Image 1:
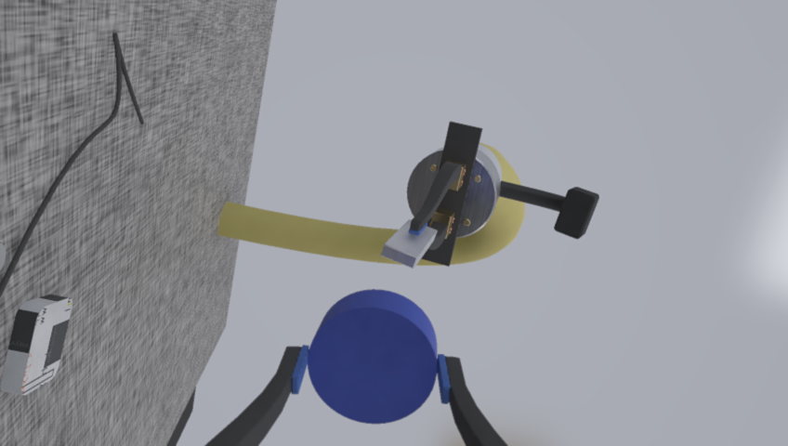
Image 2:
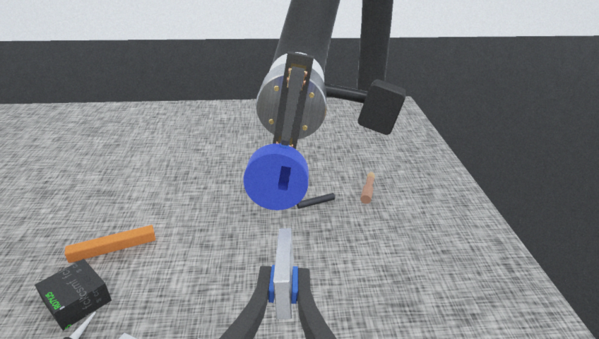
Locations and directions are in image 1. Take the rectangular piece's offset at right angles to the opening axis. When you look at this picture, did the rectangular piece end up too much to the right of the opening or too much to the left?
left
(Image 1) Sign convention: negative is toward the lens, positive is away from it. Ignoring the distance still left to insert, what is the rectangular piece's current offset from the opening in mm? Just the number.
-5.8
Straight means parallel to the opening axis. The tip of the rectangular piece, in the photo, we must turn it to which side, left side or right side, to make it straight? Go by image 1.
right
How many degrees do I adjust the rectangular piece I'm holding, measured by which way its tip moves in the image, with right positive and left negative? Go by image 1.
10.5°
